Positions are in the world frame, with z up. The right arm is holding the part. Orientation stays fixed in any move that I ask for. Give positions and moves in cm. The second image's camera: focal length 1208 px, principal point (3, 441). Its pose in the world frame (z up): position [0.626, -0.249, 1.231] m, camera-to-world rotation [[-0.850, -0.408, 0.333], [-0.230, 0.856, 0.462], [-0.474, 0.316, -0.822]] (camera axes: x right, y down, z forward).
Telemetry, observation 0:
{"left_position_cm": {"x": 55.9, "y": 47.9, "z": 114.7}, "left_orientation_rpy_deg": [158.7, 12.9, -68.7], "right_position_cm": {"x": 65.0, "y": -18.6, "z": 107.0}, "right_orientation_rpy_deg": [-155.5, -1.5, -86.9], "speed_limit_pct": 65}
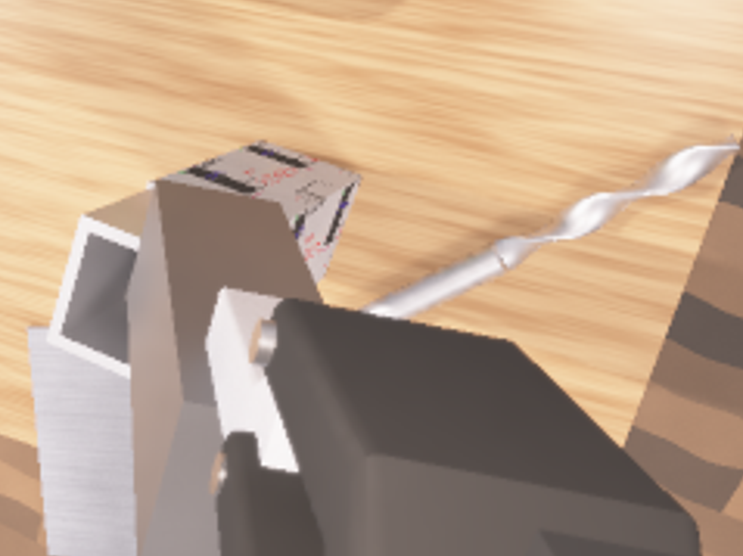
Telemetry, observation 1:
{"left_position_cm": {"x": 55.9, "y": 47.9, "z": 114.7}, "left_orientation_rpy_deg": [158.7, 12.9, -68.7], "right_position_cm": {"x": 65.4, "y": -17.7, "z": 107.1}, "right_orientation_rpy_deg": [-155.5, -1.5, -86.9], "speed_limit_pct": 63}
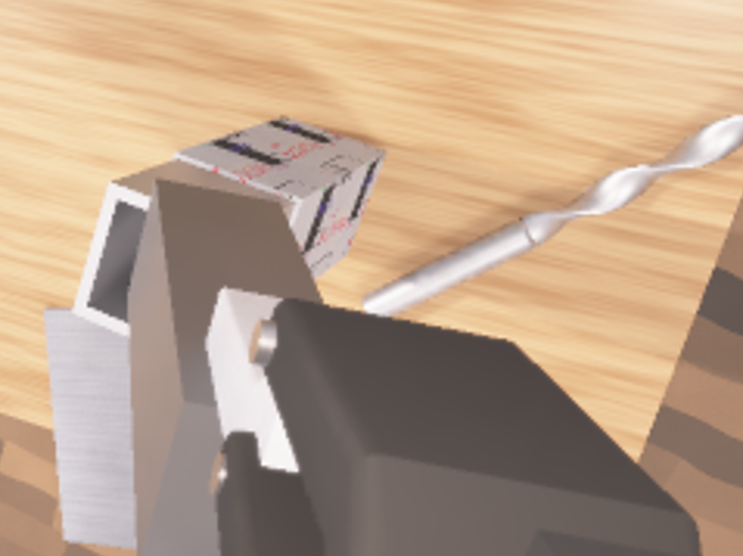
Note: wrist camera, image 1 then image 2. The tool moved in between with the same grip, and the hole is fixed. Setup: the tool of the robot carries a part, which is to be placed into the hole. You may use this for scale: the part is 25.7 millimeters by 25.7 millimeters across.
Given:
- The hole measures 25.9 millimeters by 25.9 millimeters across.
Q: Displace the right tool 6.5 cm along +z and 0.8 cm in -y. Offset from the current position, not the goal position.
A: {"x": 0.0, "y": -0.8, "z": 6.5}
